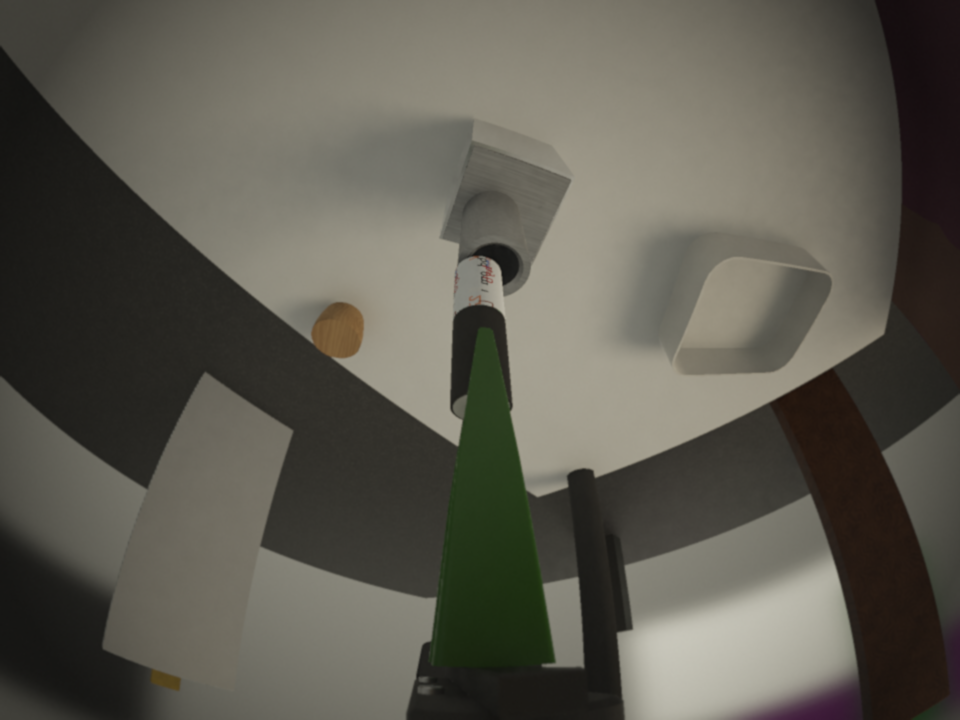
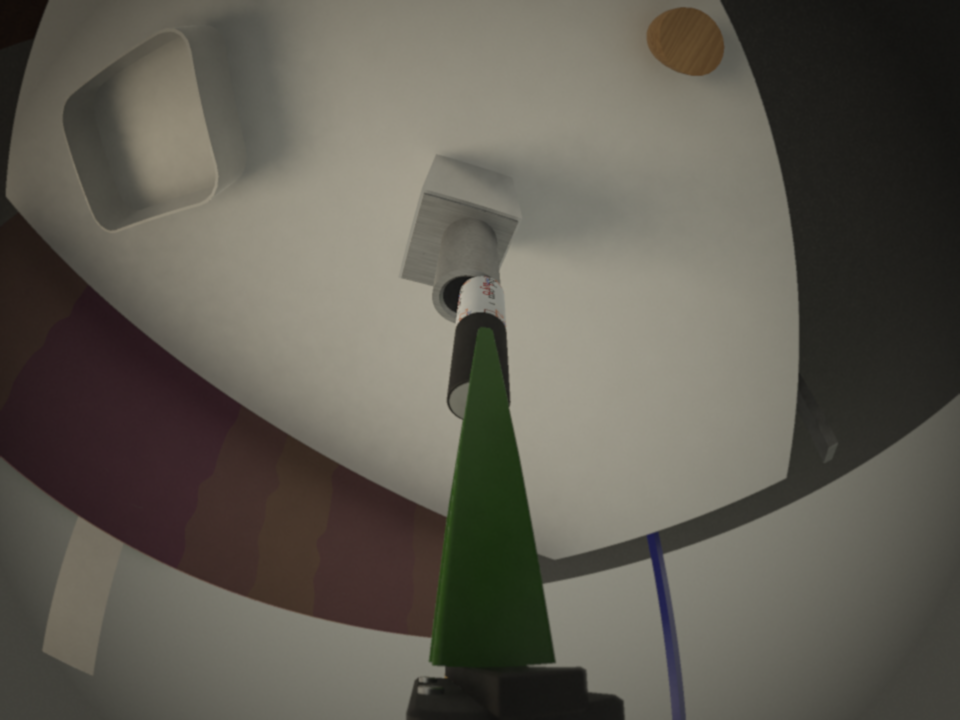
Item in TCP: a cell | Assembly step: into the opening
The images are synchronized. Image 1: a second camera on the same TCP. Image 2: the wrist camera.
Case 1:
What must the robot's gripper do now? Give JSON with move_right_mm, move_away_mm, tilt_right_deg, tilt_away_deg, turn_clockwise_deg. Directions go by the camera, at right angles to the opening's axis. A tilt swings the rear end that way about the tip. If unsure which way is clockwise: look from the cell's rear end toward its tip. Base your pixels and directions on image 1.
{"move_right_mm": 7.4, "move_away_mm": -2.3, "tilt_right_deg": -1, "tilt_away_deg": -6, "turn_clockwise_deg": 0}
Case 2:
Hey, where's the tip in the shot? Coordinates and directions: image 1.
(477, 274)
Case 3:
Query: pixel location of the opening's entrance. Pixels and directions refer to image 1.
(494, 268)
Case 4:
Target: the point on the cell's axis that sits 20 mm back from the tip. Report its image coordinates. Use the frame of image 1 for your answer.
(478, 304)
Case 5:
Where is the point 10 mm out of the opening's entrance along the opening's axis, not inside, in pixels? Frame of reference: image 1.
(494, 280)
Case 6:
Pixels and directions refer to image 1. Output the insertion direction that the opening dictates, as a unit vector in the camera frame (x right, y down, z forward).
[0.00, -0.71, 0.70]
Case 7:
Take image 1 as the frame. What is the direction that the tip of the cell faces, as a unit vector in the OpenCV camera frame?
[-0.02, -0.78, 0.63]
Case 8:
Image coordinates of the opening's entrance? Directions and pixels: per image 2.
(466, 298)
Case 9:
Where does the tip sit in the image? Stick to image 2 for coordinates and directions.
(482, 295)
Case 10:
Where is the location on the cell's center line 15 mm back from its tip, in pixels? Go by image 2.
(481, 312)
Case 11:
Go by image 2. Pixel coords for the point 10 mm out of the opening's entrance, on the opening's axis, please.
(466, 311)
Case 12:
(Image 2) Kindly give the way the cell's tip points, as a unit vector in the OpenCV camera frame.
[0.02, -0.63, 0.77]
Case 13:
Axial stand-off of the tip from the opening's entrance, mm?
1.2 mm
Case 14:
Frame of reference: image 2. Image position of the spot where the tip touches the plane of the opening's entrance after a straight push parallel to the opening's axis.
(482, 294)
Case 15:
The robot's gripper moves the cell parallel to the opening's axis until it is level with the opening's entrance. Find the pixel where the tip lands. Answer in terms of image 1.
(477, 273)
